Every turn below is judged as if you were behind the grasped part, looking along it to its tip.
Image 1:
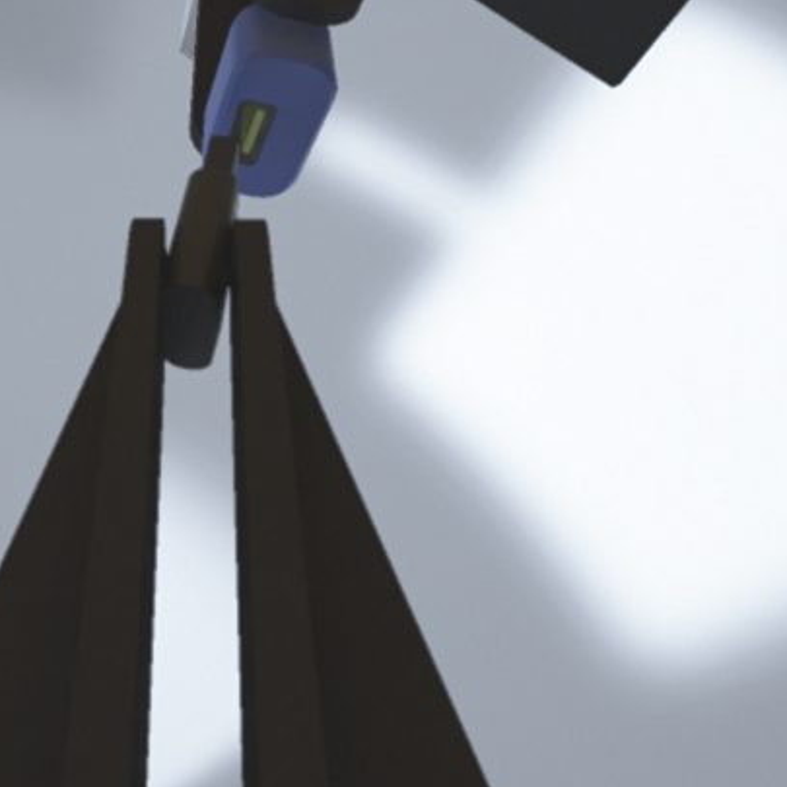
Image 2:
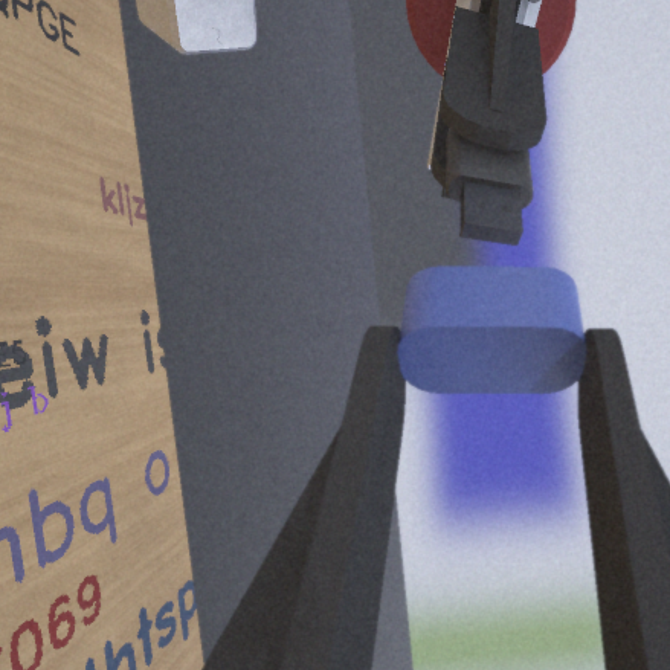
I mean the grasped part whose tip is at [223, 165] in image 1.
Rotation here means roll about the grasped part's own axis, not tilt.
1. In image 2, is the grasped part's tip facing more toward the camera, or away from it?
Toward
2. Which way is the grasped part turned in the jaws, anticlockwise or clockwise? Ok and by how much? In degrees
0°
